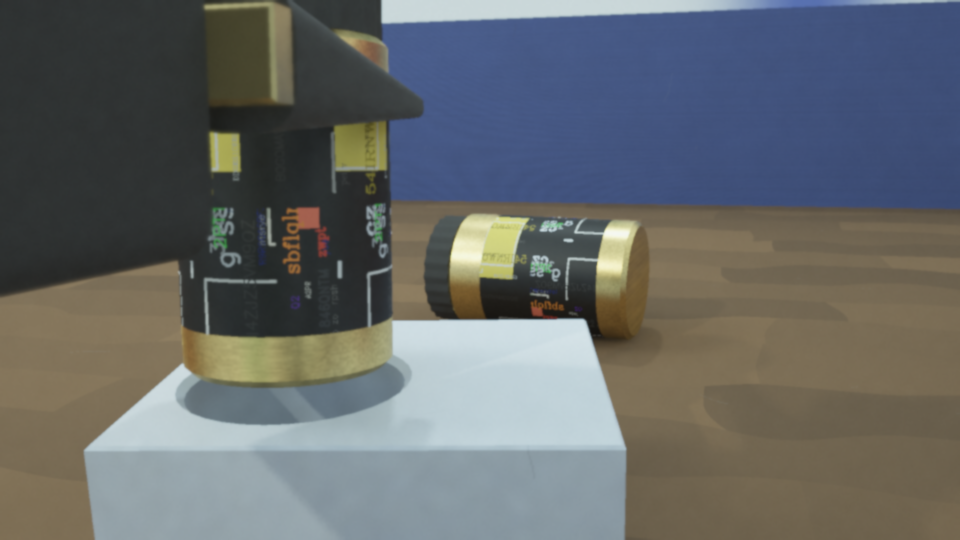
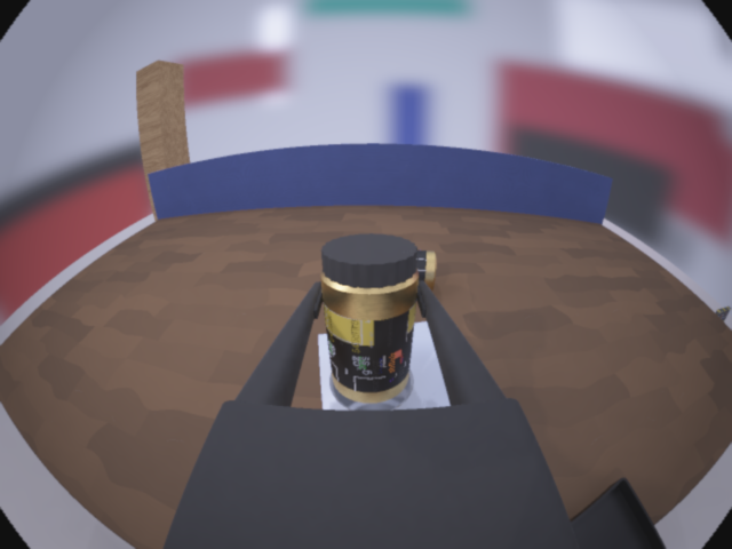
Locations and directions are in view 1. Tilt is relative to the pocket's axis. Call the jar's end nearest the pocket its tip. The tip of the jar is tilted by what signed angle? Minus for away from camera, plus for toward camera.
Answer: +5°
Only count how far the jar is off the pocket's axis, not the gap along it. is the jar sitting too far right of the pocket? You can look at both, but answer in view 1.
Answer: no
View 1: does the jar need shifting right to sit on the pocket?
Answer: yes
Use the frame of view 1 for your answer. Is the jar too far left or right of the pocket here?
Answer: left
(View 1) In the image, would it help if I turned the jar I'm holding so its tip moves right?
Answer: Yes
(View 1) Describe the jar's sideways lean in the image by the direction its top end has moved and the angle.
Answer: Right, 2°
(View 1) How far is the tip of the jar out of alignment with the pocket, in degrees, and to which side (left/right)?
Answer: 2 degrees, left
